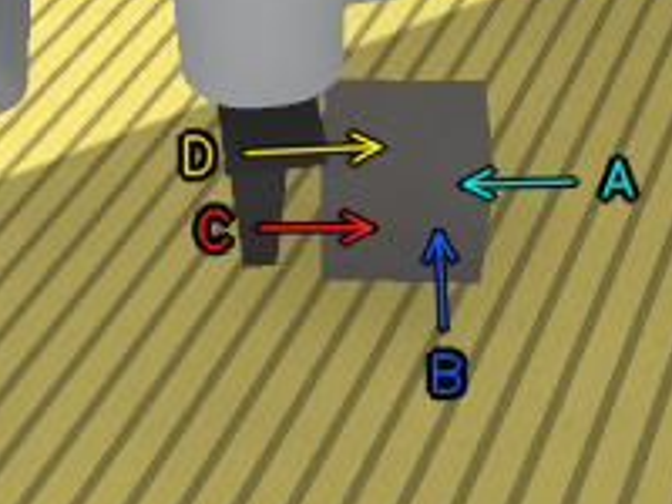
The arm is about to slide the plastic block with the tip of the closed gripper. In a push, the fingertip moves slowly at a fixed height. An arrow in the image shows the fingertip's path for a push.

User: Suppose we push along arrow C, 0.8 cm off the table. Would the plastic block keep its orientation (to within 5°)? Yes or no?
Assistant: No
